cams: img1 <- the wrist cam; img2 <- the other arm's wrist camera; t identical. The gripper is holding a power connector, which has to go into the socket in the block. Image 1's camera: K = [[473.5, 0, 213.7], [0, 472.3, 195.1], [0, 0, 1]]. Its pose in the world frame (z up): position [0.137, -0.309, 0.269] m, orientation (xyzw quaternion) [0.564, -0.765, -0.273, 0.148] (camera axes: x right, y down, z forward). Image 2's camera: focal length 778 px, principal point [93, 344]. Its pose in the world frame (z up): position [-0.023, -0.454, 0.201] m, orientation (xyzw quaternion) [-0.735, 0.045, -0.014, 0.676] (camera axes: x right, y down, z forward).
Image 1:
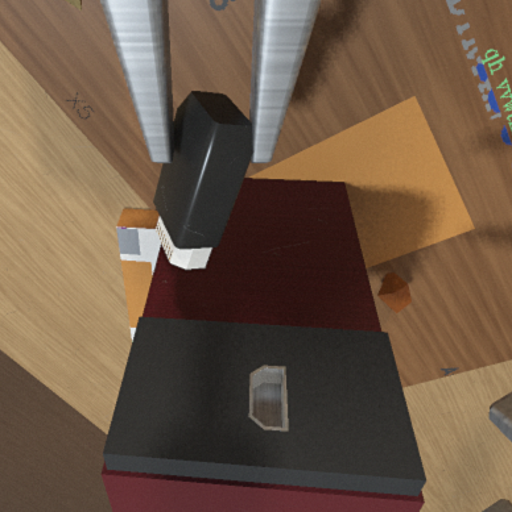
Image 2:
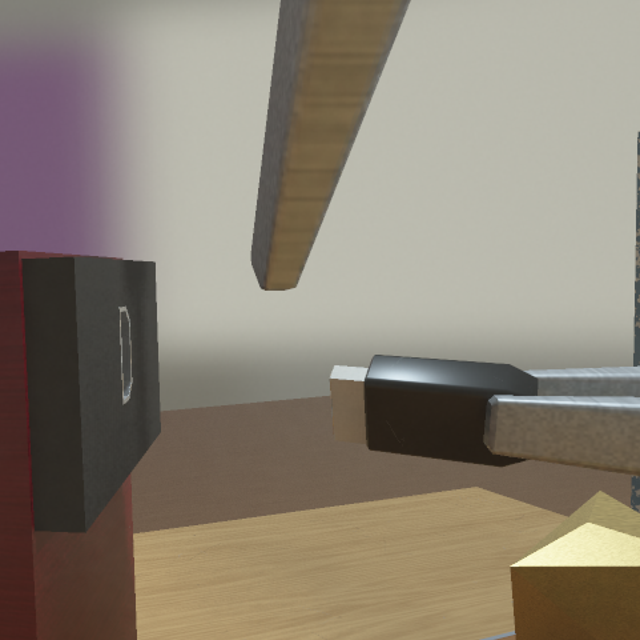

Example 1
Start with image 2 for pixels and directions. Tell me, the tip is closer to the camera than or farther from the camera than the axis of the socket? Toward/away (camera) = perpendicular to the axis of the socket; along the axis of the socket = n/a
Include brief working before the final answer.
Image 2: tip at [335, 398], socket at [126, 353]
Image 1: tip at [177, 245], socket at [268, 395]
Let g be the gap along the axis, d the offset away from image 2's camera, and s the offset downward in image 2
s ≈ 11.5 mm
In image 2 it looks 53.7 mm out along the axis: 0.98 g + 0.2 d - 0.01 s = 53.7
In image 1 it looks -30.6 mm across the axis (right is positive): -1.0 d + 0.02 s = -30.6
Solving: g = 48.6 mm, d = 30.8 mm
Answer: Farther
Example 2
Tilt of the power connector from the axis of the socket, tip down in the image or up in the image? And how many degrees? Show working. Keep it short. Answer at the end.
Tip at [335, 398]
30 mm back along its center line: [464, 411]
If it were straight, that would be at [461, 398]
The difference has a component of 12.1 px down in the image
At about 4.13 px/mm, that's 12.1 / 4.13 = 2.9 mm
Its back end leans asin(2.9 / 30) = 6° that way, so its tip points up in the image
Answer: 6° up
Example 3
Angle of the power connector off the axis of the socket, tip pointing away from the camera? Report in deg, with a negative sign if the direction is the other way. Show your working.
If it were straight, the power connector would be seen about 93° from end-on
It's seen about 78° from end-on
Its back end leans 93 - 78 = 15° closer to the camera, so its tip points farther from the camera
Answer: 15
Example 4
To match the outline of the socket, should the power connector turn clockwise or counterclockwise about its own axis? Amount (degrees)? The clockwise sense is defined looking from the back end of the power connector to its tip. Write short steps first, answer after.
Across its tip, its midline runs from [333, 367] to [337, 429]
Matched to the socket, that would run from [337, 360] to [333, 436]
So it's rolled about 28° counterclockwise
Answer: 28° clockwise
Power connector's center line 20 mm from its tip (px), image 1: [195, 190]
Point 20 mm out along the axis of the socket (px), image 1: [272, 358]
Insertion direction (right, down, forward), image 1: [0.00, 0.81, 0.59]
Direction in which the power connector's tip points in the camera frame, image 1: [-0.27, 0.80, 0.53]
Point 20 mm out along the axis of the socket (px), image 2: [212, 352]
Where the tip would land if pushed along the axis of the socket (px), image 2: [148, 399]
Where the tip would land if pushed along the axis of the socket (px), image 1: [184, 349]
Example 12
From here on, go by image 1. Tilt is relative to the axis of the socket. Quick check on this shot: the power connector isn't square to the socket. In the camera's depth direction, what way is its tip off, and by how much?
Toward the camera, 3°
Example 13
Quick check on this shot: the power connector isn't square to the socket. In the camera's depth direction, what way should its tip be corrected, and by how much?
Away from the camera, 3°
